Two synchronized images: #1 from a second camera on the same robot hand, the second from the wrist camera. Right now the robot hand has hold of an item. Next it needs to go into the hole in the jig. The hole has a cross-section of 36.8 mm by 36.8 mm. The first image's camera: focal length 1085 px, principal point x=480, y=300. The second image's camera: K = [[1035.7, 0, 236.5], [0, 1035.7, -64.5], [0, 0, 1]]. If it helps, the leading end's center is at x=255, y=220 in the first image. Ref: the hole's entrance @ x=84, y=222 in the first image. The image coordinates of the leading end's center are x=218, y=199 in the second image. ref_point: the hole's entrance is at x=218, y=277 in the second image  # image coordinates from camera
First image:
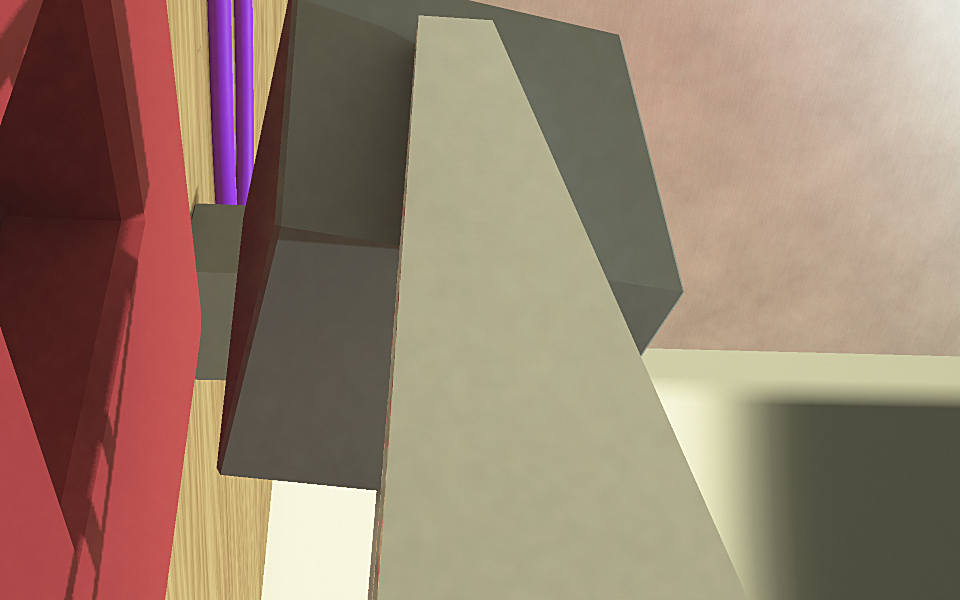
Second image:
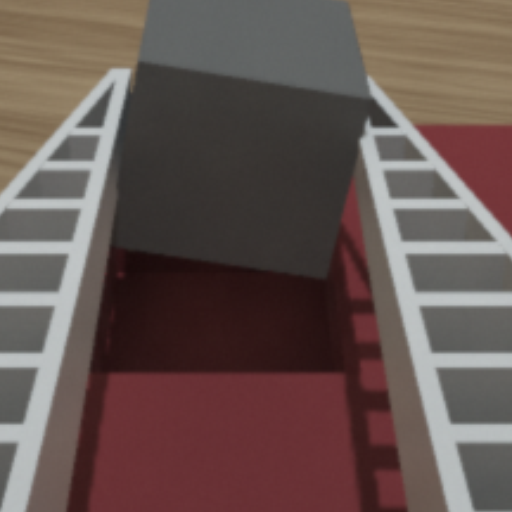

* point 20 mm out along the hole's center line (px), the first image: x=328, y=231
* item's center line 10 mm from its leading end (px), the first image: x=370, y=239
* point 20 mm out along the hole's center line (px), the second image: x=217, y=169
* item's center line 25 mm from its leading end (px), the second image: x=248, y=56
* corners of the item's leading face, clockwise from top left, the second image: x=130, y=132, x=308, y=160, x=322, y=279, x=109, y=246
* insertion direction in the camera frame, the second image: [0.00, 0.94, 0.35]
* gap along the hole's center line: 0.0138 m
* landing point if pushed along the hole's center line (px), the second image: x=218, y=272
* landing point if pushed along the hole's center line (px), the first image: x=86, y=213
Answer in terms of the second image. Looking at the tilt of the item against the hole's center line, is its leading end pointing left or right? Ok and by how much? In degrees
left, 10 deg
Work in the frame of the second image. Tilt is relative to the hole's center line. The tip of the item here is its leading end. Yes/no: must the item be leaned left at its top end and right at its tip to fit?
yes
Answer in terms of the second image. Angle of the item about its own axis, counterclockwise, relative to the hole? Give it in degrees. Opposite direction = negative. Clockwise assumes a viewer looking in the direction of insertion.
0
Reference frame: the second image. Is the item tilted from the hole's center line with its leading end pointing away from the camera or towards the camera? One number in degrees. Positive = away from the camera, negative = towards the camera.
0
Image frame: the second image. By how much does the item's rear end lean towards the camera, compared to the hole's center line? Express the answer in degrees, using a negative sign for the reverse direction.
0
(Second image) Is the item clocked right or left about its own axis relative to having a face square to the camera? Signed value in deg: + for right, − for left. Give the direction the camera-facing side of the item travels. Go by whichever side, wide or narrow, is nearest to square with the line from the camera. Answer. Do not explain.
6
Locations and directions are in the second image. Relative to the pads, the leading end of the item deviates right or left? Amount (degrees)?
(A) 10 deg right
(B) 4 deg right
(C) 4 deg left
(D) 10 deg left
D
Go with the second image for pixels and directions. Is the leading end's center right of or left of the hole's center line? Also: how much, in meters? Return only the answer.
right, 0.0001 m
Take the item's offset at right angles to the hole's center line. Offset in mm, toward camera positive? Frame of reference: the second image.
-1.1 mm
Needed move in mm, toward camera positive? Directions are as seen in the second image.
1.1 mm
